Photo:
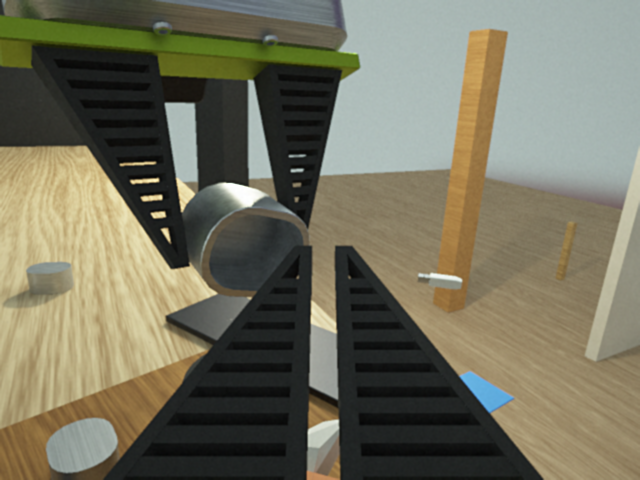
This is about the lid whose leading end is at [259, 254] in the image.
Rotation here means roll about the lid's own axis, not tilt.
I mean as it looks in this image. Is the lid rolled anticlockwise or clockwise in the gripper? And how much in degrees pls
clockwise, 17°
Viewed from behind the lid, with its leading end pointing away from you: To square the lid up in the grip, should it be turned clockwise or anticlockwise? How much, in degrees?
clockwise, 17°
